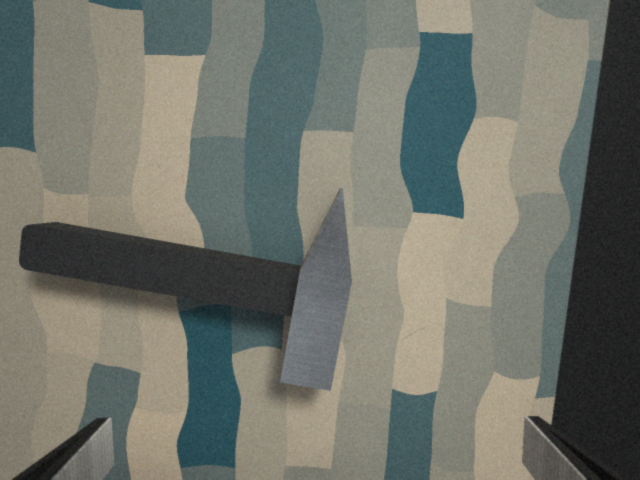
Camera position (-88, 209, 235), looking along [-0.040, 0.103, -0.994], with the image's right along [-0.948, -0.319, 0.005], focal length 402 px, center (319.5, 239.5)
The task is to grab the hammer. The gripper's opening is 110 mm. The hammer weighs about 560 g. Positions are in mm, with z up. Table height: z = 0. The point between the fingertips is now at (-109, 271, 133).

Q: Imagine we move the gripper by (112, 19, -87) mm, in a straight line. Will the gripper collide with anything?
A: No
